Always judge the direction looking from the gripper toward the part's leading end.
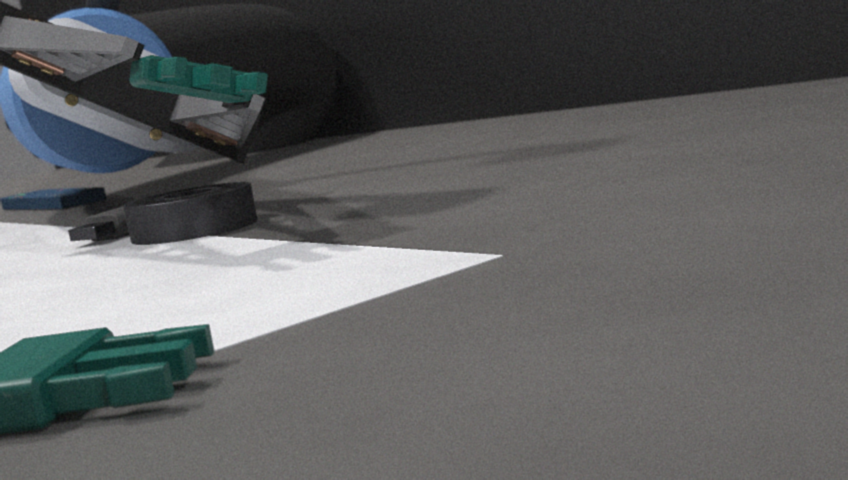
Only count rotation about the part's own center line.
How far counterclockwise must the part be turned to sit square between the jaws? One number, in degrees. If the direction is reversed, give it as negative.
14

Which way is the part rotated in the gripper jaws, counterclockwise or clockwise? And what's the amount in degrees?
clockwise, 14°
